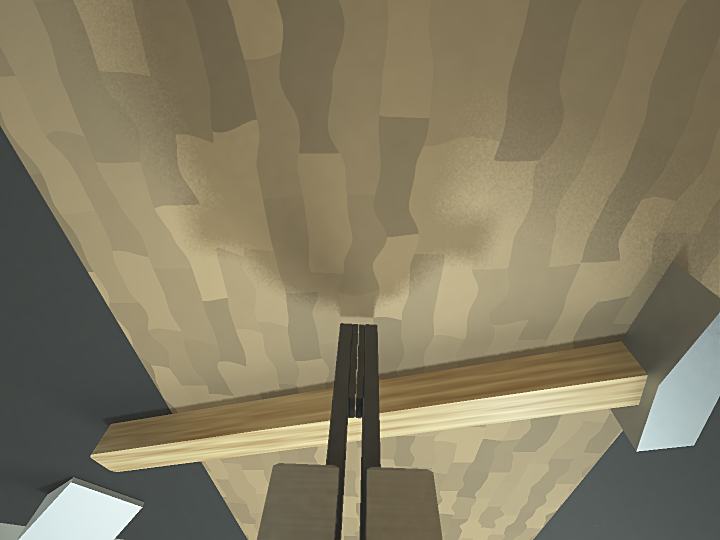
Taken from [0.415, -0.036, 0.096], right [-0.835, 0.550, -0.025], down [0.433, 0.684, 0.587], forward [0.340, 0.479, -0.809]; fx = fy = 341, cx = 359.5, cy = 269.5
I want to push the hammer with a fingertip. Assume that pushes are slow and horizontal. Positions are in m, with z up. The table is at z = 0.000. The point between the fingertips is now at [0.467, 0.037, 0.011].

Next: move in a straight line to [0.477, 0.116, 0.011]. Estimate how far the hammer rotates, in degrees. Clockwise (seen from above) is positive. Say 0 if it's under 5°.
-26

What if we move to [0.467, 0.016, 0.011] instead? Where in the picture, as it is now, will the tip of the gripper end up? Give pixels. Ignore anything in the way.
[320, 295]

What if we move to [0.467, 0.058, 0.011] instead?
[387, 365]

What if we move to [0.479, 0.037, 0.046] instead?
[319, 442]
